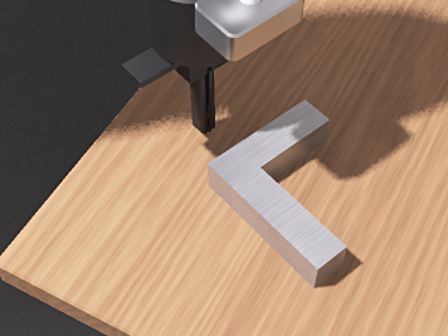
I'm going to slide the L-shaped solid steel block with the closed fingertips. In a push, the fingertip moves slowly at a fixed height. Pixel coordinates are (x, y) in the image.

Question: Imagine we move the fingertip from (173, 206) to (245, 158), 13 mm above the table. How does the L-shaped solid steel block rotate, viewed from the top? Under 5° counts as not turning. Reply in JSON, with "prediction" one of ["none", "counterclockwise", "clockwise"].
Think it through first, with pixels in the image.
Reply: In the image, it goes mostly right.
The center of mass is at (276, 186).
The push's line passes above the center of mass.
Pushing right, above the center of mass, turns it clockwise.
Answer: {"prediction": "clockwise"}
